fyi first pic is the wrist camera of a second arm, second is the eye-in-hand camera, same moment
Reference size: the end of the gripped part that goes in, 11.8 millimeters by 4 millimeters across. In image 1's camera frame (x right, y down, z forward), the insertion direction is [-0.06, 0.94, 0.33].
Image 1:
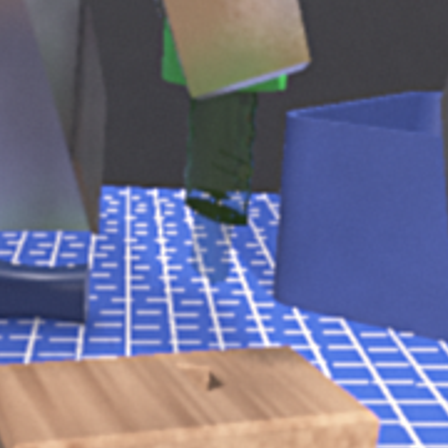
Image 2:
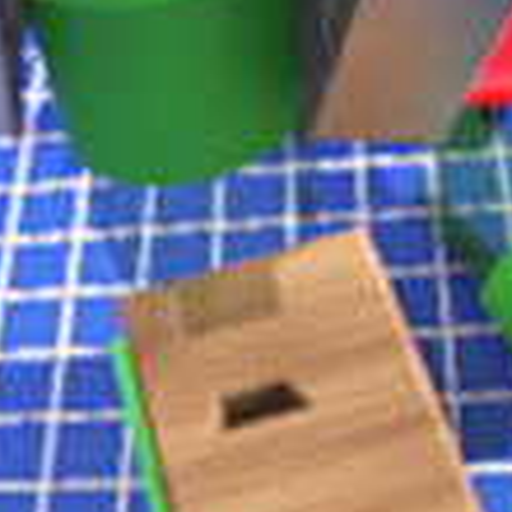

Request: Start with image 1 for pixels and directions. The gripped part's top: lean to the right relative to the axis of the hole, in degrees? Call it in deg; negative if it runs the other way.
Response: 0
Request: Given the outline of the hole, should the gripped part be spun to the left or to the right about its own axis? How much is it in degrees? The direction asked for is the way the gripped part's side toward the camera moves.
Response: 0 degrees
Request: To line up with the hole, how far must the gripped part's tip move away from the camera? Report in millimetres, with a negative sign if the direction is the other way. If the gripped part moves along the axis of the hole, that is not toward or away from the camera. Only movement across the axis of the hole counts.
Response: -0.4
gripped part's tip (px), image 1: (210, 275)
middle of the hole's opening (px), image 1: (203, 376)
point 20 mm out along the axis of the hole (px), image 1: (210, 275)
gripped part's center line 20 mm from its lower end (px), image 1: (217, 166)
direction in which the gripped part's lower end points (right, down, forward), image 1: [-0.06, 0.94, 0.34]
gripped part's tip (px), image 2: (232, 314)
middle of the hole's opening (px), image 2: (254, 403)
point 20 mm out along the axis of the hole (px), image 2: (234, 314)
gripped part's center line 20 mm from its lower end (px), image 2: (208, 205)
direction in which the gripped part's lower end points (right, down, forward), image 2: [0.21, 0.61, 0.76]
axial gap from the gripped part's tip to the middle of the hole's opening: 19.8 mm
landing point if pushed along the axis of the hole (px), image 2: (251, 402)
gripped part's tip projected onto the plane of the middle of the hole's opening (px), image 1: (204, 375)
